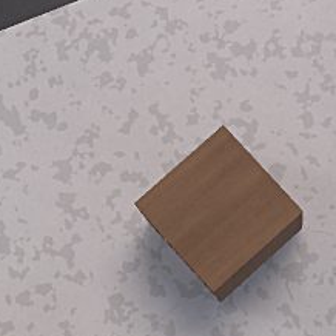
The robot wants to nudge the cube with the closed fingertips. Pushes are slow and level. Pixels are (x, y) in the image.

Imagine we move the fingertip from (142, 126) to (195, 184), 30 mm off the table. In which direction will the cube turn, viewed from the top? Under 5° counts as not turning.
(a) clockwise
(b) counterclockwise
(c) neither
c
